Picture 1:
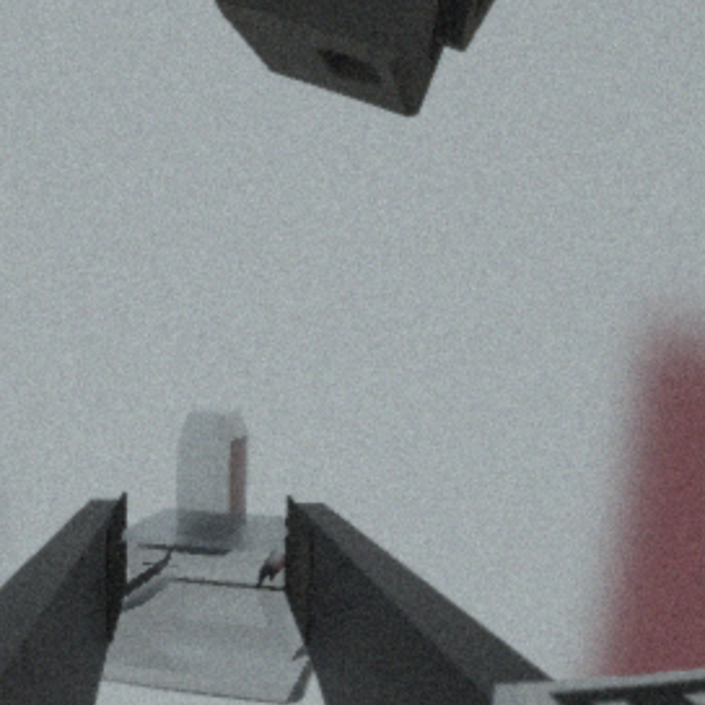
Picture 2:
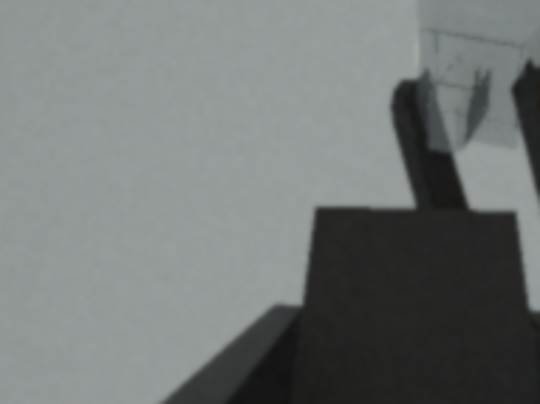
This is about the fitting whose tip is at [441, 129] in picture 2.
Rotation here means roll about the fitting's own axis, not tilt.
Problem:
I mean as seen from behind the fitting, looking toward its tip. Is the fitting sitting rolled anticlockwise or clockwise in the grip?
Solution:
Anticlockwise

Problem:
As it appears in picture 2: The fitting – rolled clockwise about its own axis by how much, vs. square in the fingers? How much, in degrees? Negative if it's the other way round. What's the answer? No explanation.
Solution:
+17

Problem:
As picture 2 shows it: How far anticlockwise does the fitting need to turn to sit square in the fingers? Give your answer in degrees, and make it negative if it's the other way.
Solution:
+17
